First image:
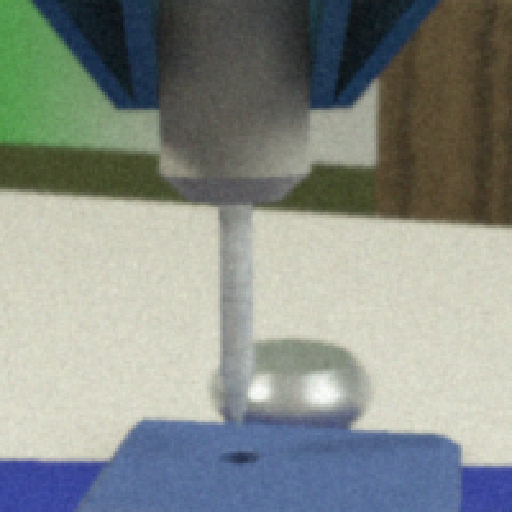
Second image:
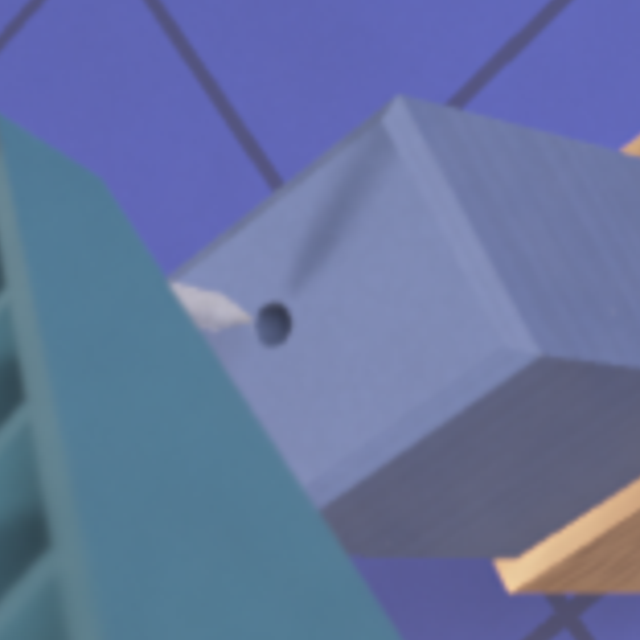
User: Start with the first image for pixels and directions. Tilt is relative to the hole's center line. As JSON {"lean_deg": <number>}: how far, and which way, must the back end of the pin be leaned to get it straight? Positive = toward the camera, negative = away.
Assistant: {"lean_deg": 6}
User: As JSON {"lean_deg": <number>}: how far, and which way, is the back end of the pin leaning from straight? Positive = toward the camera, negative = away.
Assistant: {"lean_deg": -6}
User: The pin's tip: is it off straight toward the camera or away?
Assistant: Toward, by 6°.
